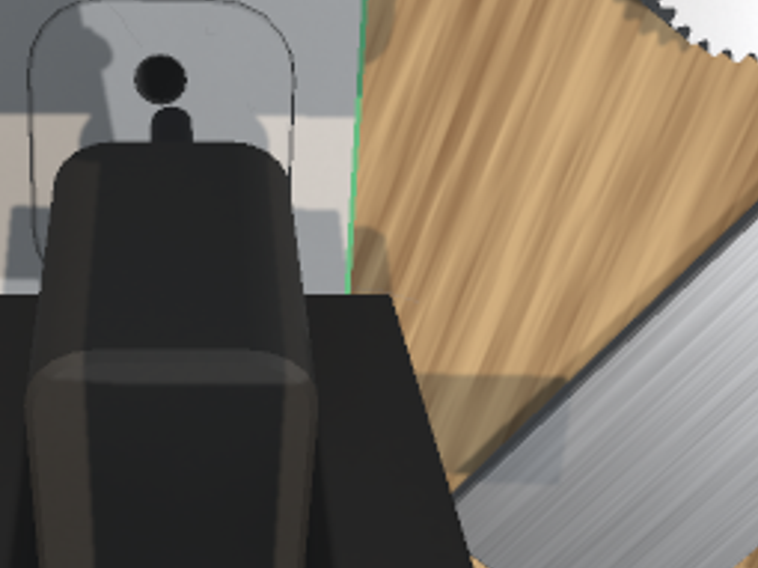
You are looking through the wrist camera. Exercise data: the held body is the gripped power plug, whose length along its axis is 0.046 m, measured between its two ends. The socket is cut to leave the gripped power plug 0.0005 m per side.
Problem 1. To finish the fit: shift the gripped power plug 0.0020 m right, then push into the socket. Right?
Not yet. That move goes the wrong way. Swing the gripped power plug's tail end 5.4° left and 13.4° towards the camera, pivoting on its leading end. Move the gripped power plug 0.0020 m left. Then slide it straight in.
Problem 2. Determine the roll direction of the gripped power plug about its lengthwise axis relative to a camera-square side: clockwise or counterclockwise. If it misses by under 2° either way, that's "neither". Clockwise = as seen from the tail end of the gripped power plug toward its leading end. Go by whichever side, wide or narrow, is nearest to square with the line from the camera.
neither
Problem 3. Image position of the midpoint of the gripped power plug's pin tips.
(171, 193)
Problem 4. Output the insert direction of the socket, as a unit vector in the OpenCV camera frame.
[0.06, -0.34, 0.94]
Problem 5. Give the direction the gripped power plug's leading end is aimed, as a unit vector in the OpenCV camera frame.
[0.00, -0.56, 0.83]
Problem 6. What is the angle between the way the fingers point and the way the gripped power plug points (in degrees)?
0.0°
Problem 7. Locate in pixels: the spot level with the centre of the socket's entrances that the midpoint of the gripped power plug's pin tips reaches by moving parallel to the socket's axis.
(176, 161)
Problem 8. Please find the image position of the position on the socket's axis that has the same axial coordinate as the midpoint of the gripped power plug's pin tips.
(154, 188)
